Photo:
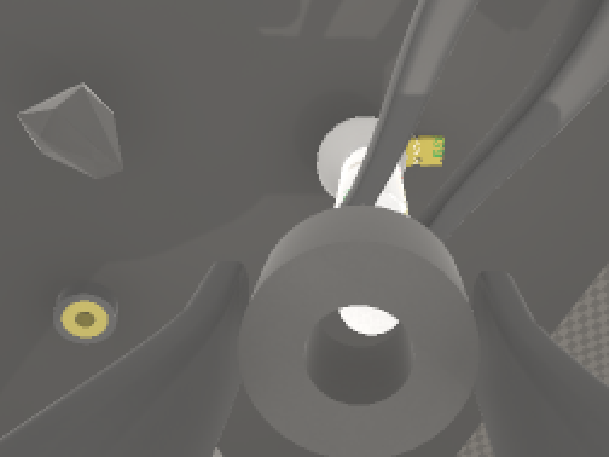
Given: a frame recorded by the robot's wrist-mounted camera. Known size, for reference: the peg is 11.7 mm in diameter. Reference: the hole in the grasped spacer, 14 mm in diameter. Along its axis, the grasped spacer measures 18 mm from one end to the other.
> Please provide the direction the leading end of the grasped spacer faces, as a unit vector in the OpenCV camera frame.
[0.00, -0.35, 0.94]
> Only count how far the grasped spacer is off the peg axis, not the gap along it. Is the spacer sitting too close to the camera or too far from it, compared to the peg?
Too close
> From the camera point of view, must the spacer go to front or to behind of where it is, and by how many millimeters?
To behind, 7.3 mm
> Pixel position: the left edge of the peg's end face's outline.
x=338, y=304
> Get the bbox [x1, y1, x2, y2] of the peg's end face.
[338, 273, 404, 334]
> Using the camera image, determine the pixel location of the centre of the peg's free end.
x=371, y=304
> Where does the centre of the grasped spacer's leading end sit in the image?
x=360, y=304
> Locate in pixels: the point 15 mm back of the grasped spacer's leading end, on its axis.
x=359, y=347
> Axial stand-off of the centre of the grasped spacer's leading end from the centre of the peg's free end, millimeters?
18.2 mm
